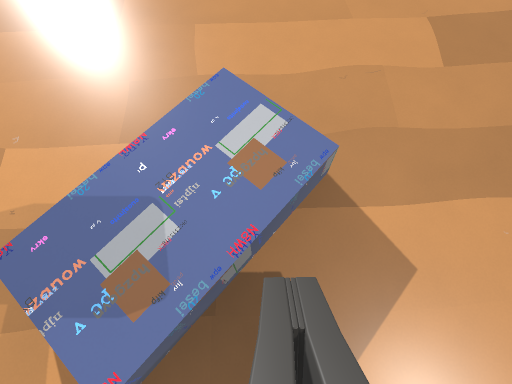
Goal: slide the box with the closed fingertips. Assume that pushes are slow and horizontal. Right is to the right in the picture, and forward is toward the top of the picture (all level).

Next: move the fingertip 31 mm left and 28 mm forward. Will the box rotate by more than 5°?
No
